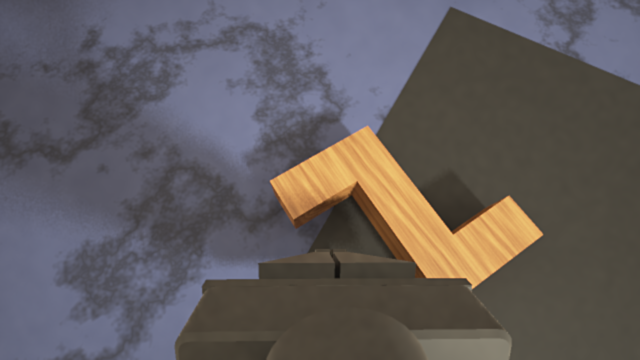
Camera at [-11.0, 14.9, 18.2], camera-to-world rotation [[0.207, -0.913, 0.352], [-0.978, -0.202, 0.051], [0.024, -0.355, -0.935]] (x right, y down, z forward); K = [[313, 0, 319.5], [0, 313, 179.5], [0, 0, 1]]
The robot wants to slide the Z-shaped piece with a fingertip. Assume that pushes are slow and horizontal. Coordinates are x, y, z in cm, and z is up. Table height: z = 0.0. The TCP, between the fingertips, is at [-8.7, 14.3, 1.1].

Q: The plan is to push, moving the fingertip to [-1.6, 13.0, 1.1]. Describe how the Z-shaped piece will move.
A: It slides, and turns clockwise by about 20° (seen from above).

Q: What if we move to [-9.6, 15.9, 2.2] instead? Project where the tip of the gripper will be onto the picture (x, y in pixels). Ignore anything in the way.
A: [296, 265]

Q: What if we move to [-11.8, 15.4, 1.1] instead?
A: [298, 313]

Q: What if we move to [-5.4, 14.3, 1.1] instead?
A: [342, 198]

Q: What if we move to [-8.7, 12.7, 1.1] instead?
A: [360, 262]

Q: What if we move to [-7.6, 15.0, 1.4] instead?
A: [322, 233]
